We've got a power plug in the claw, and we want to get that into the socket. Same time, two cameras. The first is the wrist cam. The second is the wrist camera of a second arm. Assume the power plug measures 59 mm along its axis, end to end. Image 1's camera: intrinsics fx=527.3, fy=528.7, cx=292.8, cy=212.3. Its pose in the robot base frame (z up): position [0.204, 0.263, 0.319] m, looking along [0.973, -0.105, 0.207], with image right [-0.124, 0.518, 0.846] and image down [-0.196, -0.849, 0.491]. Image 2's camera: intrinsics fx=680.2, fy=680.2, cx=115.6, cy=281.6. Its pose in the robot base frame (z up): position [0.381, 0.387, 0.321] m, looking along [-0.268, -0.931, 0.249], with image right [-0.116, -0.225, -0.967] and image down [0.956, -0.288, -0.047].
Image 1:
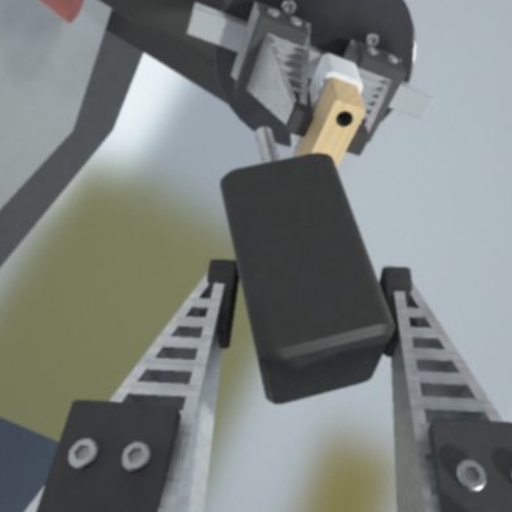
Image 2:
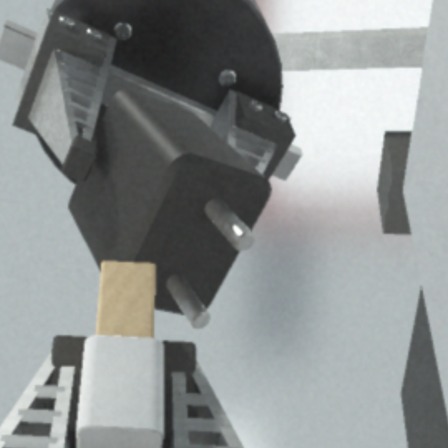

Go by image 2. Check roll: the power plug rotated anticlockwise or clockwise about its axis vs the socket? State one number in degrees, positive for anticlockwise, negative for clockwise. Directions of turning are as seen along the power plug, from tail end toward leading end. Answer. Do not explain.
+25
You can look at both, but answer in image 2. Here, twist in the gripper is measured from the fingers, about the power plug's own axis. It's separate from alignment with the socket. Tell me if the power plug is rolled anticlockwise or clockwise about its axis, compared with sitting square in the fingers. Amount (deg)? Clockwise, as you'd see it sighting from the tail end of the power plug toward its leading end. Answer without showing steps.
0°
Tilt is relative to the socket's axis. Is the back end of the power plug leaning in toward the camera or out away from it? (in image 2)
away
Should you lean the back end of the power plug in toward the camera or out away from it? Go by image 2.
toward
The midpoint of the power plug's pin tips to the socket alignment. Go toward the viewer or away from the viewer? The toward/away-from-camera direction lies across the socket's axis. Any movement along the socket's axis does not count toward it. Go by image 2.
toward
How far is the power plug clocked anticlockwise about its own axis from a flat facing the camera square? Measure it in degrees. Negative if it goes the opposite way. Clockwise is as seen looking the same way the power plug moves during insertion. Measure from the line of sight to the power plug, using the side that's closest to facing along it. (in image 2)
-31
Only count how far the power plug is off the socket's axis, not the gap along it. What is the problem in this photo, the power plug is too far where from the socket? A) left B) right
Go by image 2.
B
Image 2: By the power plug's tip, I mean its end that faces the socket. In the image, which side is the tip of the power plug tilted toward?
Right
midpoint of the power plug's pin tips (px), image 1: [264, 155]
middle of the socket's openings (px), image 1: [330, 147]
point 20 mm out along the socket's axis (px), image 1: [337, 186]
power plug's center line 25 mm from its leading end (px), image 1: [287, 235]
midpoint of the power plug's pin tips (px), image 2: [223, 283]
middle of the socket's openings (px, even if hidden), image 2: [125, 313]
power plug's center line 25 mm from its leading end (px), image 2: [177, 223]
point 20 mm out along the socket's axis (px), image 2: [129, 236]
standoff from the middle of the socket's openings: 11.0 mm
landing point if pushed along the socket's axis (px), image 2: [226, 328]
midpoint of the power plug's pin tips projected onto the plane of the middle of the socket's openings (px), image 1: [265, 135]
